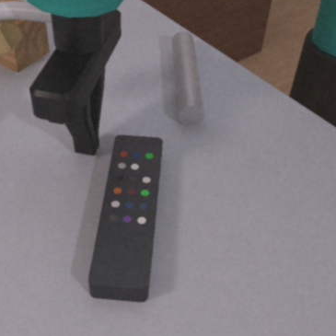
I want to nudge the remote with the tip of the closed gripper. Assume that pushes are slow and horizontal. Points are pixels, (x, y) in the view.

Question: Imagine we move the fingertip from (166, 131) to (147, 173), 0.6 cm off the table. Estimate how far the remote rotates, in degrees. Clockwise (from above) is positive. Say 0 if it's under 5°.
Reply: 0
